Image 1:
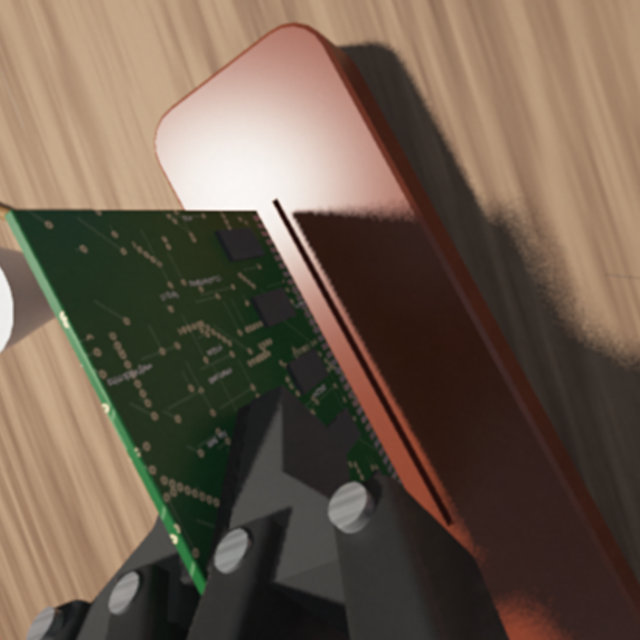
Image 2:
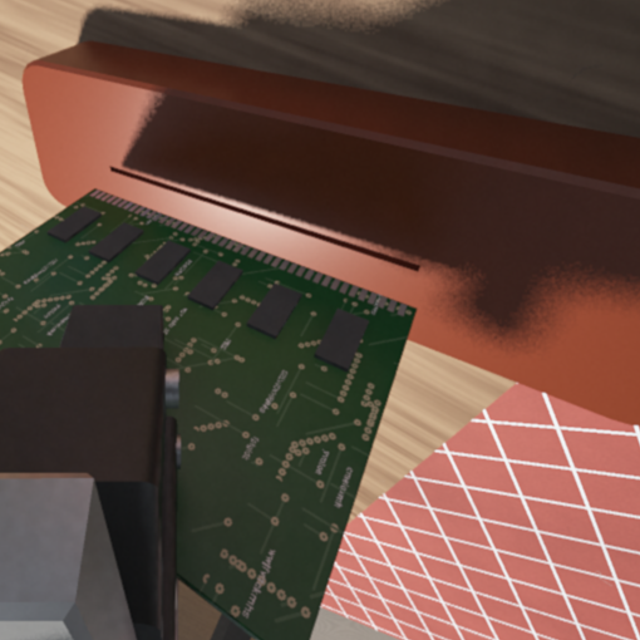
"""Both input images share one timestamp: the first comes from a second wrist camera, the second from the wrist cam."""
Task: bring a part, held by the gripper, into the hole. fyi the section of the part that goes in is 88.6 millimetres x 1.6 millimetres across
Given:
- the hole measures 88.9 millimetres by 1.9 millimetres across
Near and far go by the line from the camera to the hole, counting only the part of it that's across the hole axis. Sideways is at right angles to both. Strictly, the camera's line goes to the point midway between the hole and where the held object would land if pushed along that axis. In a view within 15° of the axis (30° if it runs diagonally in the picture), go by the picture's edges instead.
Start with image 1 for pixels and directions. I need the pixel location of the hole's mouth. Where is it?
x=362, y=362
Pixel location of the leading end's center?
x=347, y=386
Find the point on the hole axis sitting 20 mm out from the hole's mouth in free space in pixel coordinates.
x=337, y=387
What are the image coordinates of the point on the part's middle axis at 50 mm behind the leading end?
x=243, y=487
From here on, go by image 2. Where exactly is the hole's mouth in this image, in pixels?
x=240, y=210
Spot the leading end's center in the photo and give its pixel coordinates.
x=229, y=240
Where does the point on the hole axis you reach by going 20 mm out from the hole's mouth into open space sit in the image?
x=203, y=252
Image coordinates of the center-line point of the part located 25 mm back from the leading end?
x=173, y=301
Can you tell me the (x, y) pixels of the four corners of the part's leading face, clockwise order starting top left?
x=100, y=189, x=406, y=303, x=404, y=309, x=101, y=194
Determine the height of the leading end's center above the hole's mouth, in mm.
11 mm
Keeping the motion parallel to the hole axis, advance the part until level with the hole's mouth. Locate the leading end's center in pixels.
x=247, y=218
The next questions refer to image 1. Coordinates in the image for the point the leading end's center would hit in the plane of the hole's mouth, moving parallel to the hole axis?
x=360, y=372
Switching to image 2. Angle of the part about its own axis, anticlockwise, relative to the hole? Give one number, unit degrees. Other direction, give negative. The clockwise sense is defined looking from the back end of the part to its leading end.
0
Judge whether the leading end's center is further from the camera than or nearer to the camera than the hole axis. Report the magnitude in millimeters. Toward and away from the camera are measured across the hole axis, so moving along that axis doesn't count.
further, 1 mm
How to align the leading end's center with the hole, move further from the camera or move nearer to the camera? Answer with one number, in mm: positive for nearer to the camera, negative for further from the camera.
1
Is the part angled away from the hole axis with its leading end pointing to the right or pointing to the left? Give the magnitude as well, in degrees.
right, 1°
